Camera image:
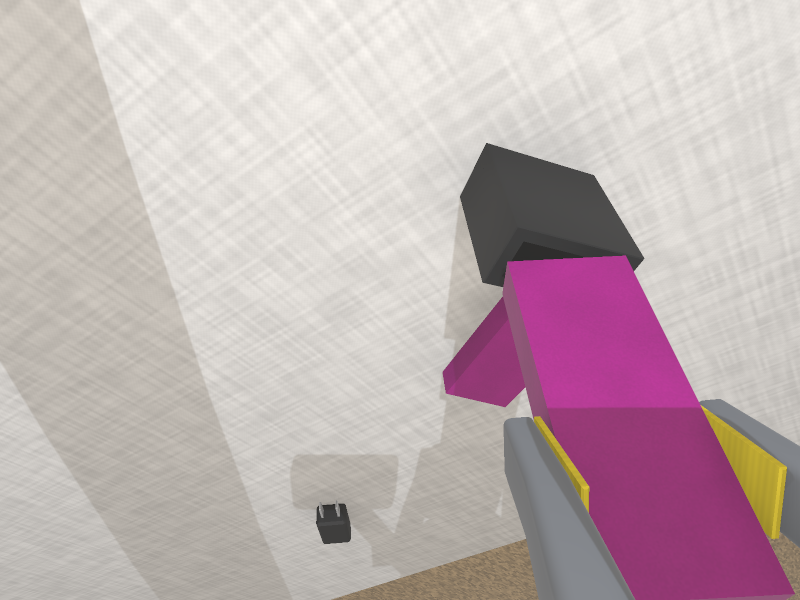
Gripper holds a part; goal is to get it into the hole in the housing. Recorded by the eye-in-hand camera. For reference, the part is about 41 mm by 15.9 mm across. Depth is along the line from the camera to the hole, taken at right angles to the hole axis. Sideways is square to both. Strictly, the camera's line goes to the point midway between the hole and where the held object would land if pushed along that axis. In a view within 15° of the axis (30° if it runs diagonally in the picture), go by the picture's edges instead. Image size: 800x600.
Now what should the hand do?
Tilt the part's rear end 2 deg right, pivoting on its tip. Turn it 21 deg clockwise, as seen from its rear end. Shift the part 1 mm right and 3 mm to the far side. Then guide it straight in.
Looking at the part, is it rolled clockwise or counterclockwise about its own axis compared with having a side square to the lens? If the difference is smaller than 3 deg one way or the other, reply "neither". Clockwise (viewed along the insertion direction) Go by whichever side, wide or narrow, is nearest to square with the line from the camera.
Clockwise
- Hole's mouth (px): (563, 271)
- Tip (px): (562, 275)
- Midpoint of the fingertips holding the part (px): (614, 438)
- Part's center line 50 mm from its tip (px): (605, 393)
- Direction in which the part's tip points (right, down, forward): [-0.04, -0.72, 0.69]
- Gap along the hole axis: 4 mm
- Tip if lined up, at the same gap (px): (566, 279)
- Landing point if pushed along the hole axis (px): (559, 267)
